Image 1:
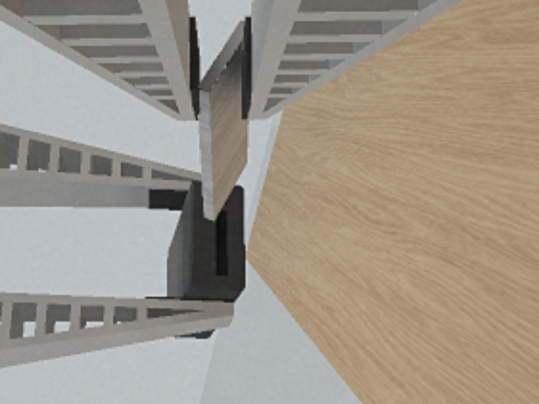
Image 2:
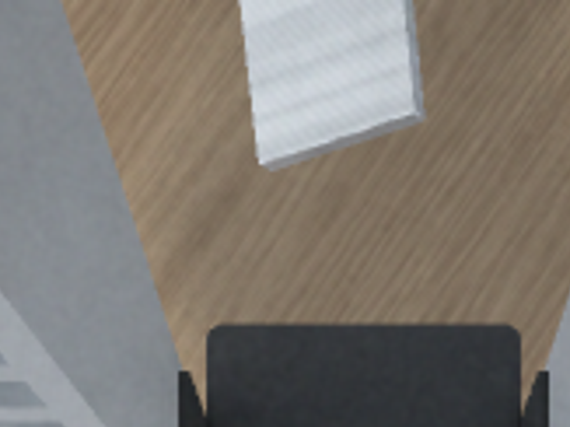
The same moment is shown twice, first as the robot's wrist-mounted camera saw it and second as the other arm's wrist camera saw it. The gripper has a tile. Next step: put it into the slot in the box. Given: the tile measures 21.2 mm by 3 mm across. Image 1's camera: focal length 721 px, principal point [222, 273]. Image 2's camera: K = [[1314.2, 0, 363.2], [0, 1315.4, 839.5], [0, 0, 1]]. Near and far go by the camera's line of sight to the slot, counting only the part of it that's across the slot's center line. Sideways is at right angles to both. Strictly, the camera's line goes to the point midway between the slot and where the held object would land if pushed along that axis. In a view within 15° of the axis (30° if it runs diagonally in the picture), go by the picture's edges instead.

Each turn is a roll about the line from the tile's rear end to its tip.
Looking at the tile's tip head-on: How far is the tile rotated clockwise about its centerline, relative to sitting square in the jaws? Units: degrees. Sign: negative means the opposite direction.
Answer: -27
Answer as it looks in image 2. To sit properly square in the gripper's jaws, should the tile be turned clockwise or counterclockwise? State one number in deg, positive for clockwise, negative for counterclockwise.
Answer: +27
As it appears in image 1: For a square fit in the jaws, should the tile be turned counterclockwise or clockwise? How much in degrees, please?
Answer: counterclockwise, 27°
